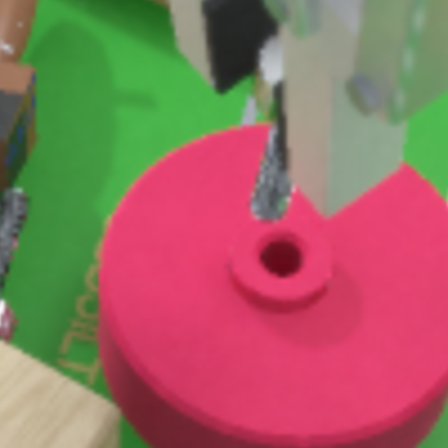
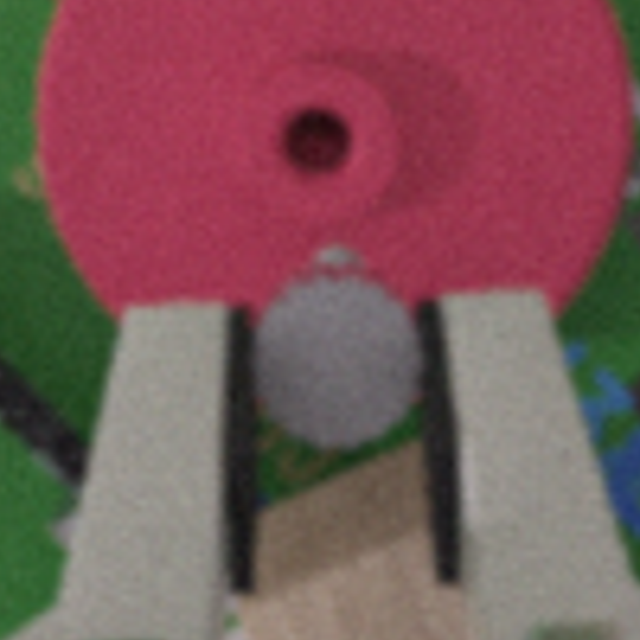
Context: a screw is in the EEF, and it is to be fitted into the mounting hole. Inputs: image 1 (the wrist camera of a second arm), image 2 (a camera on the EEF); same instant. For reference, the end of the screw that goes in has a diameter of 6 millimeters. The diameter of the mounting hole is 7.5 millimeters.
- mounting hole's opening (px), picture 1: (282, 254)
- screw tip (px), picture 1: (267, 208)
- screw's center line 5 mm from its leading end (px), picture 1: (273, 187)
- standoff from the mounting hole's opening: 21.1 mm

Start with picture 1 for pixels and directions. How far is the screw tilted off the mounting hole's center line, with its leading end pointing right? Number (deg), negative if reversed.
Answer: -3.8

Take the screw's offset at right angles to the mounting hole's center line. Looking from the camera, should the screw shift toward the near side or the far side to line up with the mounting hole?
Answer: Far side

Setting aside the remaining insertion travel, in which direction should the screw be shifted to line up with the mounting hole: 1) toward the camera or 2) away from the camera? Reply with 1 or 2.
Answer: 2
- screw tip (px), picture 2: (338, 276)
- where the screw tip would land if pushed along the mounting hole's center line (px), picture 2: (338, 213)
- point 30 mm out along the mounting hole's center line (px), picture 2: (316, 230)
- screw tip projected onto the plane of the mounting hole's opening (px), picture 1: (253, 282)
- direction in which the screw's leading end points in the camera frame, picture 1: [-0.12, 0.48, 0.87]
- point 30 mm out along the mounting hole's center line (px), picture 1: (306, 143)
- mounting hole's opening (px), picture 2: (318, 145)
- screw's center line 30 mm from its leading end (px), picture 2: (336, 358)
